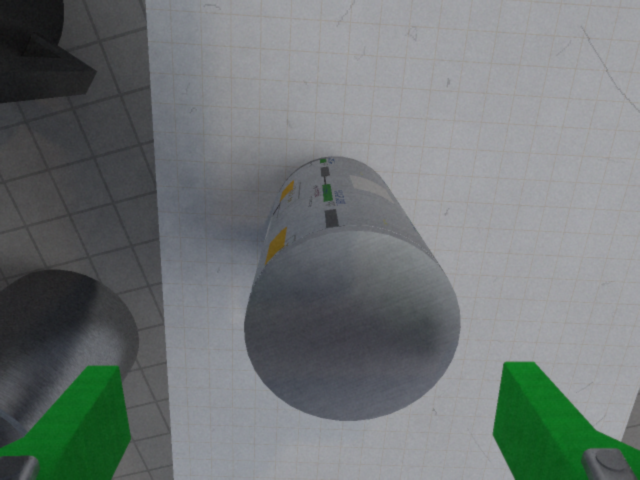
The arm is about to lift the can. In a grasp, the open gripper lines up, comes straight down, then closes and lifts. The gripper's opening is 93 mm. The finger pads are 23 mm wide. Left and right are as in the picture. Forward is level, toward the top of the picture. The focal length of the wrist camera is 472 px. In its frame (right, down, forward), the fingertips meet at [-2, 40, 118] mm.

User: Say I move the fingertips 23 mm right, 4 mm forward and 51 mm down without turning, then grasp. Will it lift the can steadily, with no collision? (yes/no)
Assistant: yes

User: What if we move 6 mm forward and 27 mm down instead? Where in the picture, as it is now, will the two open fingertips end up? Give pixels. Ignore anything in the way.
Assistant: [156, 326] and [466, 324]

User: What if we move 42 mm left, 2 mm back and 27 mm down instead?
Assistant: [20, 351] and [328, 349]

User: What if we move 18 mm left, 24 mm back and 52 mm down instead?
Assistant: [137, 363] and [388, 361]

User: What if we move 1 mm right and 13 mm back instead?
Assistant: [137, 445] and [496, 440]
